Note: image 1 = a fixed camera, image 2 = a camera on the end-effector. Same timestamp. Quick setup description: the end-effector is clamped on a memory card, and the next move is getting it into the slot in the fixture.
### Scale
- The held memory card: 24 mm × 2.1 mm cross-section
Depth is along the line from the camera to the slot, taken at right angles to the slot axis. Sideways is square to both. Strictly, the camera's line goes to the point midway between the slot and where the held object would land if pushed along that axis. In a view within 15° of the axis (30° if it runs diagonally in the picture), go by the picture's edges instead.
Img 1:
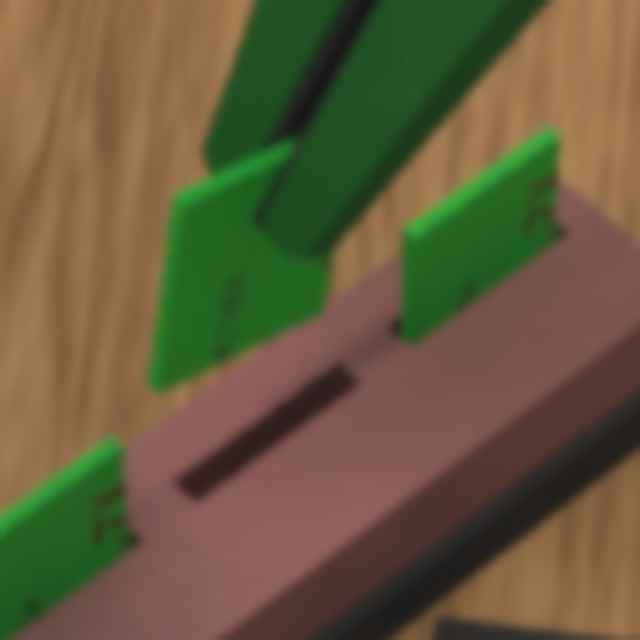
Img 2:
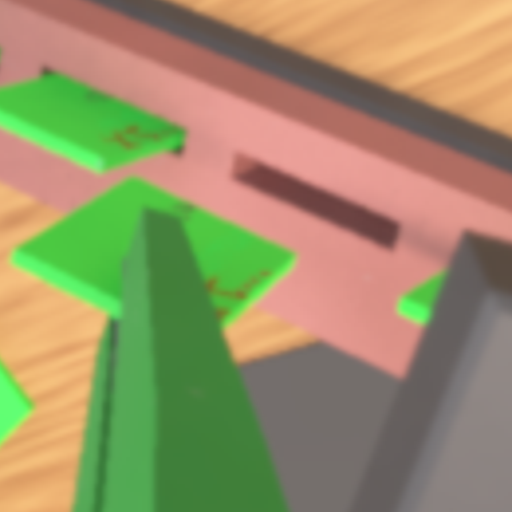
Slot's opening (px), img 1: (267, 431)
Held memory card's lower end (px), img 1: (236, 349)
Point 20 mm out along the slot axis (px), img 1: (265, 330)
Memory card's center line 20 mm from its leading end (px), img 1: (254, 231)
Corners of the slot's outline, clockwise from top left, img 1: (172, 480), (337, 361), (361, 382), (195, 502)
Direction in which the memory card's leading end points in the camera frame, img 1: [-0.15, 0.68, 0.71]
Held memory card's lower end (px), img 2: (211, 219)
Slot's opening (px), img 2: (311, 200)
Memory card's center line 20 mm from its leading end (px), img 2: (146, 268)
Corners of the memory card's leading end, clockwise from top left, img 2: (133, 173), (298, 252), (293, 267), (128, 187)
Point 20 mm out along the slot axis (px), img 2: (239, 233)
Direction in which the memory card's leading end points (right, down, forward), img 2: [0.41, -0.21, 0.89]
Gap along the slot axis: 20 mm
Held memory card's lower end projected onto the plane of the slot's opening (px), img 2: (285, 187)
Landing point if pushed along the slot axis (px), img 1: (239, 449)
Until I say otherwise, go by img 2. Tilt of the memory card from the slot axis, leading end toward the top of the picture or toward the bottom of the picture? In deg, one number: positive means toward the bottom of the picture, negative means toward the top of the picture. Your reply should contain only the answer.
-6
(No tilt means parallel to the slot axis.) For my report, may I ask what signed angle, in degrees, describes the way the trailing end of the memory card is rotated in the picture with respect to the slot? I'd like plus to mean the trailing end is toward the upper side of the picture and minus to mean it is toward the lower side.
-6°
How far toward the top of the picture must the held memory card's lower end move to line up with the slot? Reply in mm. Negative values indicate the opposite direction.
-3
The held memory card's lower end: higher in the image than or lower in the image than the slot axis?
Higher
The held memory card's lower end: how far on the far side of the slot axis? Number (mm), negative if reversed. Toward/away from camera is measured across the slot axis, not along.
3
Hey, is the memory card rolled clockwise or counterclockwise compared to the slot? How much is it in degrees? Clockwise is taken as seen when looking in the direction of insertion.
5 degrees clockwise
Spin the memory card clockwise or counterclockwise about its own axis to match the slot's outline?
Counterclockwise
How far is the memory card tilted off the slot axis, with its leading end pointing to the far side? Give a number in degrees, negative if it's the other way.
6
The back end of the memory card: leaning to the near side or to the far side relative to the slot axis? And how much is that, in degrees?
6 degrees to the near side
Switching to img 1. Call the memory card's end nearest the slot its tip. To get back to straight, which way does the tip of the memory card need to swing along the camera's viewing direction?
Away from the camera
